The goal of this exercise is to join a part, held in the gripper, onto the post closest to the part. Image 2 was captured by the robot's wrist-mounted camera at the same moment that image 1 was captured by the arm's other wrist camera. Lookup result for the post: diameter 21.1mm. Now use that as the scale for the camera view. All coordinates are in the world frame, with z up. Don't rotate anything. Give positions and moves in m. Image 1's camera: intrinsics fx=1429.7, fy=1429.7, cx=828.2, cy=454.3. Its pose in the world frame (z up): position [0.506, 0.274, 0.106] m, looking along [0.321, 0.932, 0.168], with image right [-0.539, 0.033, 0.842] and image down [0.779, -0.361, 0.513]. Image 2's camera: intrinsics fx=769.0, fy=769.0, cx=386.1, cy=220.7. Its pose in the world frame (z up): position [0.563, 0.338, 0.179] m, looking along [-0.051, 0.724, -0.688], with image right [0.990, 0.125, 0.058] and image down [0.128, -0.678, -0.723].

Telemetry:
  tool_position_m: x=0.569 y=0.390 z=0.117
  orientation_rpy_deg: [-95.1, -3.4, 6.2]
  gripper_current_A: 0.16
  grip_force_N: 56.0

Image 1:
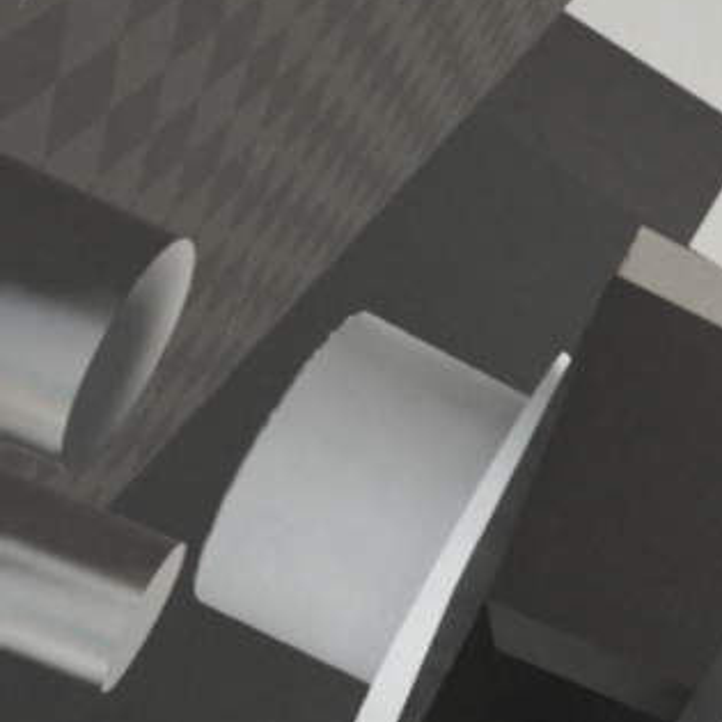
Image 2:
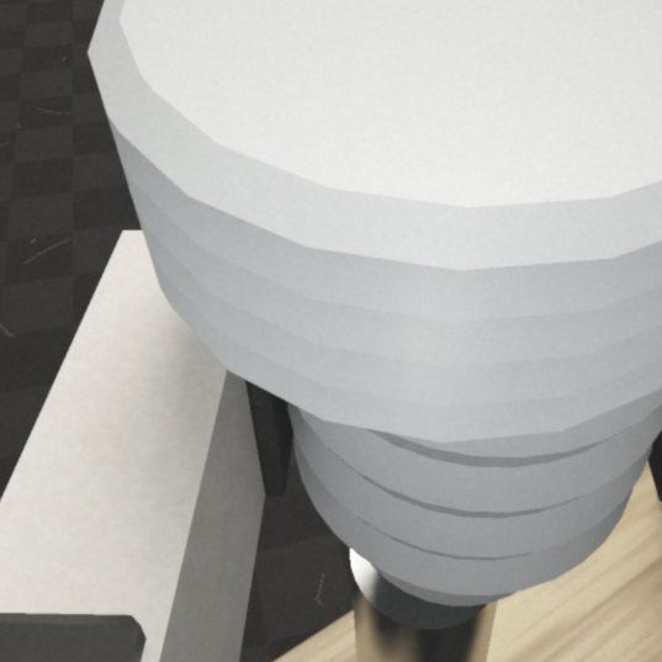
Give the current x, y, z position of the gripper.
x=0.569 y=0.390 z=0.117
